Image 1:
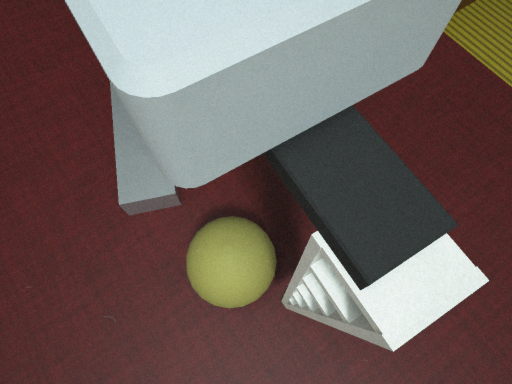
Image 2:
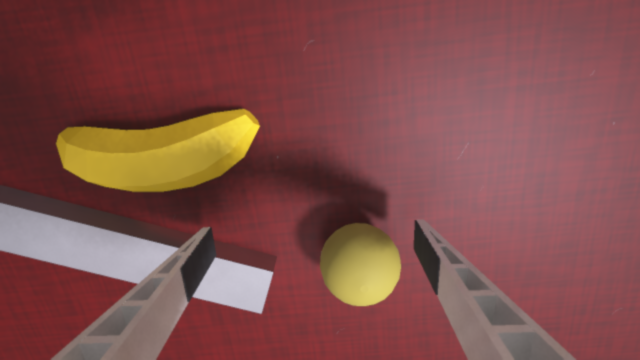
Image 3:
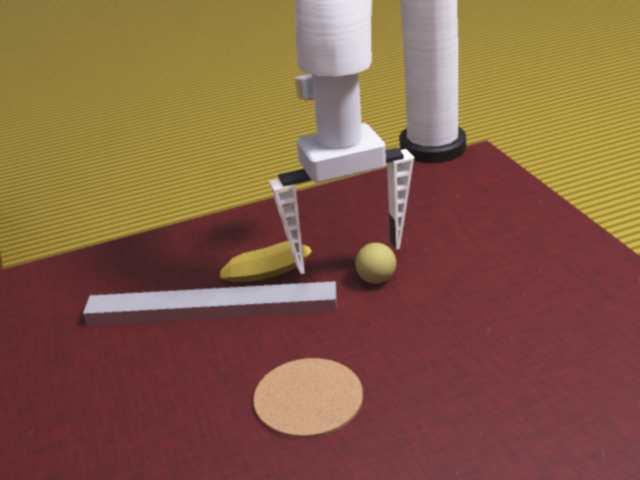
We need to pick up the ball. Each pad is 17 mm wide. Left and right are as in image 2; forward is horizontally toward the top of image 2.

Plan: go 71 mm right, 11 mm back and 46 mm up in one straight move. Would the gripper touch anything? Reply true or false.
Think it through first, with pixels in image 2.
Path of the gripper's tip: (313, 238) to (491, 321)
Height above the table: 25 mm to 71 mm
Nothing is in the way.
Answer: false
